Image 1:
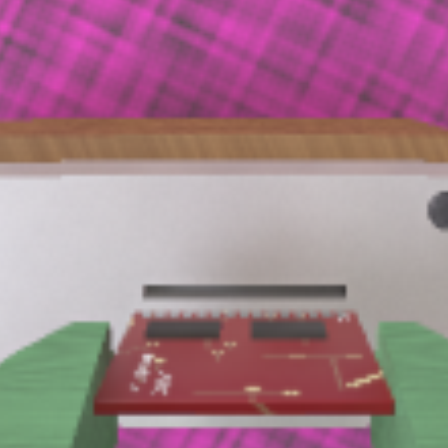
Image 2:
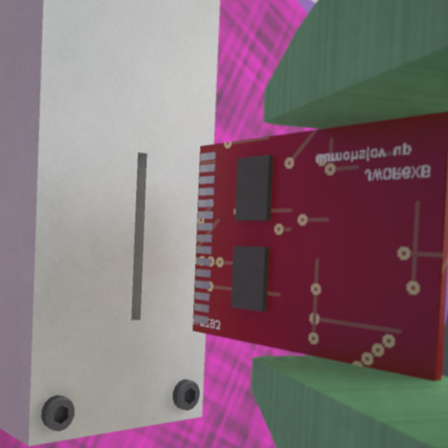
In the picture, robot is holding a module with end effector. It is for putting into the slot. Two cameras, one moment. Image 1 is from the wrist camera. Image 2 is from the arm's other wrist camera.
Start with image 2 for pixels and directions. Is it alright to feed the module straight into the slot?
Yes. It's lined up and straight, so guide it straight in.
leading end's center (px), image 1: (244, 316)
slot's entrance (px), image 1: (244, 292)
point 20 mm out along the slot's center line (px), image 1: (244, 321)
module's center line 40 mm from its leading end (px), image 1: (244, 401)
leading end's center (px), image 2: (198, 239)
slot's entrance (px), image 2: (139, 236)
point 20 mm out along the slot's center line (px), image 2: (211, 239)
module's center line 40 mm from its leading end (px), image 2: (425, 246)
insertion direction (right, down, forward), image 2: [-0.55, -0.05, 0.84]
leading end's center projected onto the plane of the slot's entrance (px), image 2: (139, 236)
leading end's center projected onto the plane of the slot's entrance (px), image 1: (244, 291)
